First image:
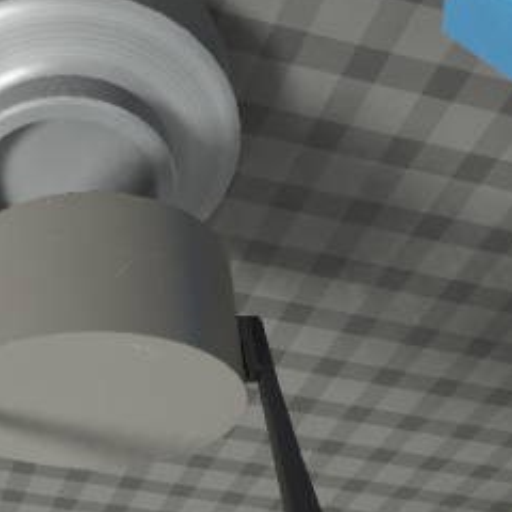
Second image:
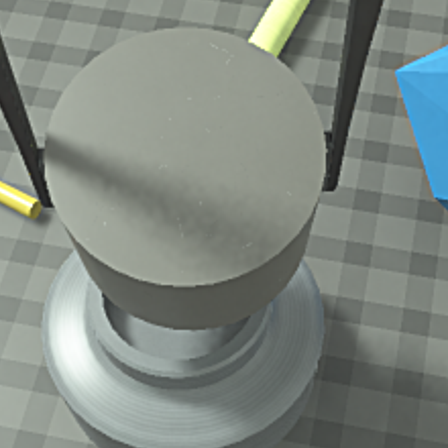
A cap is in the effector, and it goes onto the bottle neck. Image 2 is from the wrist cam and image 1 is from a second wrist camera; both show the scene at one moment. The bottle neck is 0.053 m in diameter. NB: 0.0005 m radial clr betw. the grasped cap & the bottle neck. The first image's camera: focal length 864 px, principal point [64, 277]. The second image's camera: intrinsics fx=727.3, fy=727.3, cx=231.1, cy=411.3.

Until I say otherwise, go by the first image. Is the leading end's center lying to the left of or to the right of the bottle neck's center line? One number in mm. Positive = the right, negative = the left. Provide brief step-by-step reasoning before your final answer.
Leading end at [90, 279], bottle neck at [65, 195]
Gap along the axis ≈ 30.4 mm
Pushed straight on, it lands at [89, 188]
Its miss has a component of 23.4 px to the right
Scale that way ≈ 4.26 px/mm
Offset = 23.4 / 4.26 = 5.5 mm
So: +5.5
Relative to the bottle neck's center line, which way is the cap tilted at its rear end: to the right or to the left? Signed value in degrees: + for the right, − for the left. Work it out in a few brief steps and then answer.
Leading end at [90, 279]
20 mm back along its center line: [91, 364]
If it were straight, that would be at [91, 353]
The difference has a component of 0.5 px to the right
At about 5.16 px/mm, that's 0.5 / 5.16 = 0.1 mm
Its rear end leans asin(0.1 / 20) = 0° that way
So: 0
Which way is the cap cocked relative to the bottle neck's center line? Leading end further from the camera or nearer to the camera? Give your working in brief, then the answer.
If it were straight, the cap would be seen about 45° from end-on
It's seen about 56° from end-on
Its rear end leans 56 - 45 = 11° further from the camera, so its leading end points nearer to the camera
So: nearer
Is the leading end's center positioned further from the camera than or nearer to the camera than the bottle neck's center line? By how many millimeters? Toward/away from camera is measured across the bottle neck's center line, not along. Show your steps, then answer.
The first image: leading end at [90, 279], bottle neck at [65, 195]
The second image: leading end at [192, 217], bottle neck at [179, 290]
Let g be the gap along the axis, d the offset away from the first image's camera, and s the offset to the right in the first image
s ≈ 5.5 mm
In the first image it looks 17.5 mm out along the axis: 0.63 g + 0.77 d - 0.02 s = 17.5
In the second image it looks 17.0 mm out along the axis: 0.52 g - 0.85 d - 0.09 s = 17.0
Solving: g = 30.4 mm, d = -2.0 mm
So: nearer, 2.0 mm
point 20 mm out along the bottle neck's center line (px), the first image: [64, 253]
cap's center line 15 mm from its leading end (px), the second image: [189, 187]
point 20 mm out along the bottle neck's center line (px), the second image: [173, 249]
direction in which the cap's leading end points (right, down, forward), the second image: [-0.01, 0.19, 0.98]
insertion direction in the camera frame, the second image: [0.01, 0.37, 0.93]
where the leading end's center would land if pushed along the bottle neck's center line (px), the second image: [198, 283]
